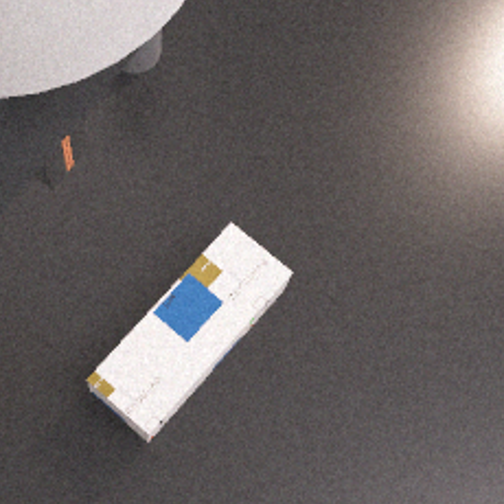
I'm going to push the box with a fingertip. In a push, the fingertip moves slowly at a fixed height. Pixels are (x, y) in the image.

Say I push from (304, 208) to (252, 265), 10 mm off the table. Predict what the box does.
It slides along with almost no turn.
